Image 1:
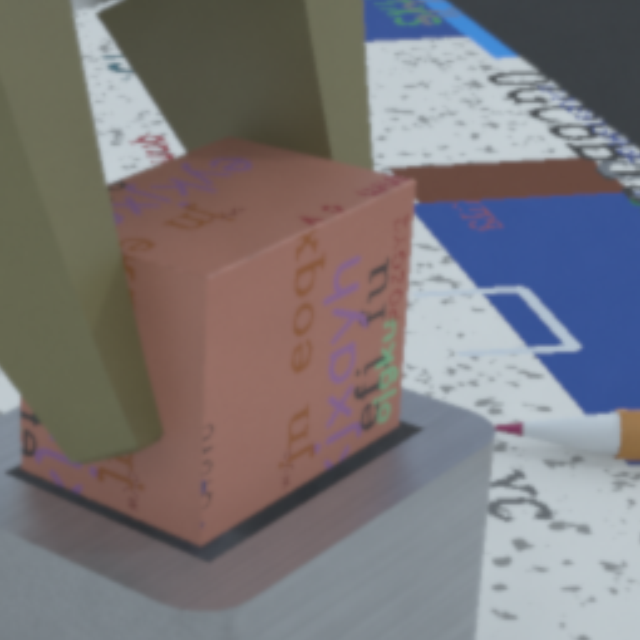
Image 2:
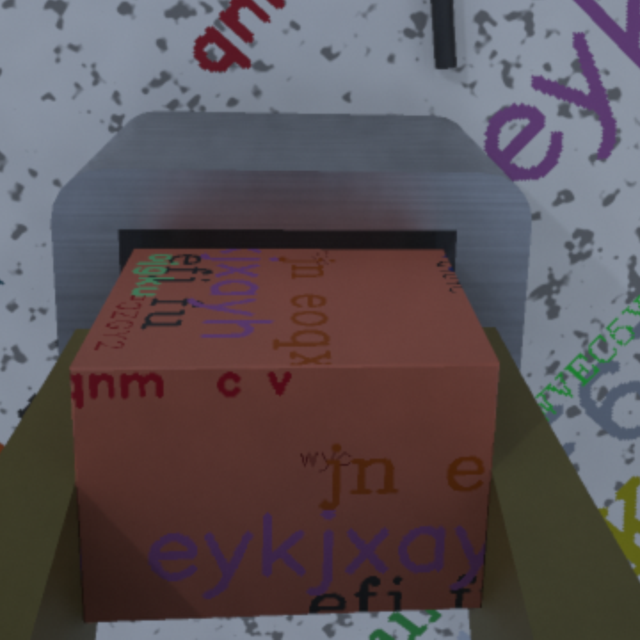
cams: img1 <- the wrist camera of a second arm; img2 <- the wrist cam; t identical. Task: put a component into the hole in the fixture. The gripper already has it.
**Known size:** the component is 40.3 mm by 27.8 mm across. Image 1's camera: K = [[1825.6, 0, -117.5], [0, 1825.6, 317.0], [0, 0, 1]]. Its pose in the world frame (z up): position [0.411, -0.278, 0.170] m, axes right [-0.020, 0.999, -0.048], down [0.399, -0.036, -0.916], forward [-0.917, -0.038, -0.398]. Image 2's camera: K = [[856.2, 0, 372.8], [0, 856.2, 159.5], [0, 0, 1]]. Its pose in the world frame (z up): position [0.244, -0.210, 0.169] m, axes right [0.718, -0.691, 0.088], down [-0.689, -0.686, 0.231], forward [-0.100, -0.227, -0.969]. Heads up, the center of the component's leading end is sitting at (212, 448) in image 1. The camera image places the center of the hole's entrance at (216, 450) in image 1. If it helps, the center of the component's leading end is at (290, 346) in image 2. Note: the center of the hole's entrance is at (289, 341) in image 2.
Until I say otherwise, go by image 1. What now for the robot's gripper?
It's lined up and straight, so guide it straight in.
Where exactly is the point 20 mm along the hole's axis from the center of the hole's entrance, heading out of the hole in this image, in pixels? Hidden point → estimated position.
(220, 303)
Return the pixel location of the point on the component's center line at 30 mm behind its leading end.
(218, 224)
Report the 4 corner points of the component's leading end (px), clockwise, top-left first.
(21, 470), (222, 365), (398, 426), (200, 547)
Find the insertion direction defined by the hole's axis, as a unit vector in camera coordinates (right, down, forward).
[0.05, 0.92, 0.40]
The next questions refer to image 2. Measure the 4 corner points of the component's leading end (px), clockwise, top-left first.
(134, 248), (442, 249), (432, 435), (141, 441)
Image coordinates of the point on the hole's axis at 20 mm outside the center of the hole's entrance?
(288, 418)
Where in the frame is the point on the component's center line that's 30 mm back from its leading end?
(288, 477)
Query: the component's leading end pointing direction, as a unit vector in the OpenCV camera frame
[-0.09, -0.23, 0.97]
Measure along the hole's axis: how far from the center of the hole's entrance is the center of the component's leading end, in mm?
0.2 mm
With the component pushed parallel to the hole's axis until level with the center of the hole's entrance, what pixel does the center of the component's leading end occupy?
(290, 345)
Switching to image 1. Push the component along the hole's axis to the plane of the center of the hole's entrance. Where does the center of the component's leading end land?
(212, 449)
